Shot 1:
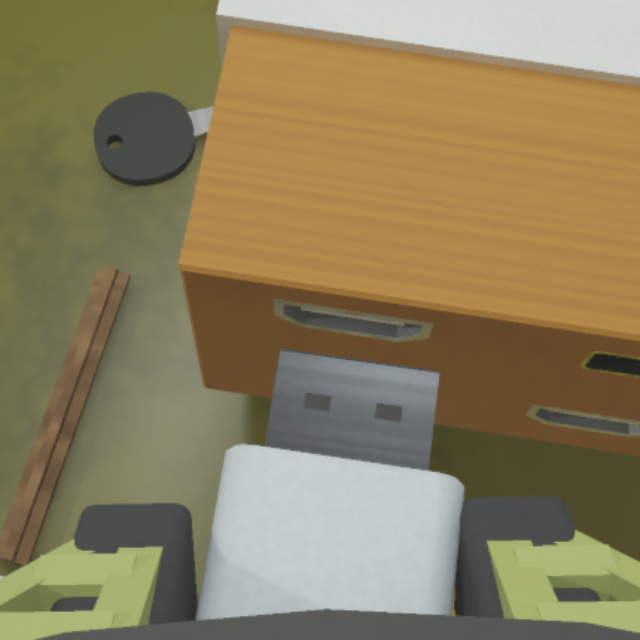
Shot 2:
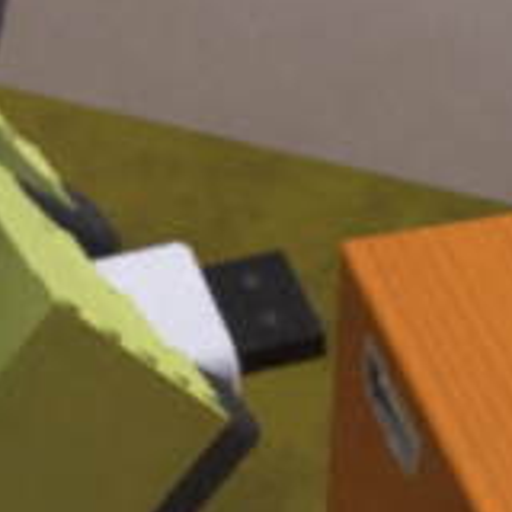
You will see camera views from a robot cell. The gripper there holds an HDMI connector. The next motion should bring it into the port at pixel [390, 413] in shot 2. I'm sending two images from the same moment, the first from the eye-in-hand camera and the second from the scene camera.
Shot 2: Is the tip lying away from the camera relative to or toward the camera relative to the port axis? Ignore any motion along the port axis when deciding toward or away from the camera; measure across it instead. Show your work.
Shot 2: tip at (306, 309), port at (390, 413)
Shot 1: tip at (359, 365), port at (351, 322)
Let g be the gap along the axis, d the offset away from shot 2's camera, and s the offset downward in shot 2
s ≈ -11.3 mm
In shot 2 it looks 6.1 mm out along the axis: 0.96 g + 0.27 d + 0.01 s = 6.1
In shot 1 it looks 1.3 mm across the axis (right is positive): -0.75 d + 0.66 s = 1.3
Solving: g = 9.8 mm, d = -11.7 mm
=> Toward
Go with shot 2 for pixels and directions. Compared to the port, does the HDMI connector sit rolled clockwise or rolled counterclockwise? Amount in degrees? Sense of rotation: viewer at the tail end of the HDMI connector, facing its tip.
Counterclockwise, 3 degrees
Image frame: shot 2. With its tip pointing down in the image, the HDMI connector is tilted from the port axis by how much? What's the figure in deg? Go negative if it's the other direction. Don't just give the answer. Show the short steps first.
Tip at (306, 309)
10 mm back along its center line: (202, 332)
If it were straight, that would be at (202, 326)
The difference has a component of 5.5 px down in the image
At about 10.76 px/mm, that's 5.5 / 10.76 = 0.5 mm
Its tail end leans asin(0.5 / 10) = 3° that way, so its tip points up in the image
=> -3
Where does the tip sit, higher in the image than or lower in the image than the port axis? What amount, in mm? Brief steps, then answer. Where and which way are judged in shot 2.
Tip at (306, 309), port at (390, 413)
Gap along the axis ≈ 9.7 mm
Pushed straight in, it lands at (405, 292)
Its miss has a component of 117.0 px up in the image
Scale that way ≈ 10.33 px/mm
Offset = 117.0 / 10.33 = 11.3 mm
=> Higher, 11.3 mm
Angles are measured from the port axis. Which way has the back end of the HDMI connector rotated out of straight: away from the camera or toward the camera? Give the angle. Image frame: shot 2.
Away from the camera, 3°
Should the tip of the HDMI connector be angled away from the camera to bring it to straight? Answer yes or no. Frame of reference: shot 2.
yes
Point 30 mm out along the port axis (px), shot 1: (307, 619)
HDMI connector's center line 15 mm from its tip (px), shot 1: (335, 537)
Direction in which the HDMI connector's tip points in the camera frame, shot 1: [0.15, -0.92, 0.36]
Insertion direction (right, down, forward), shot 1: [0.15, -0.89, 0.42]
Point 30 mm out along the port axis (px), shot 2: (97, 465)
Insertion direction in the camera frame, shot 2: [0.97, -0.17, 0.14]
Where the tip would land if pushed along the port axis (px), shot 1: (373, 265)
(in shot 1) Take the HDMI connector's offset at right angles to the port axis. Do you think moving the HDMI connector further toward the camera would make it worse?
Yes
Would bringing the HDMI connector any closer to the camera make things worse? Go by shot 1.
Yes
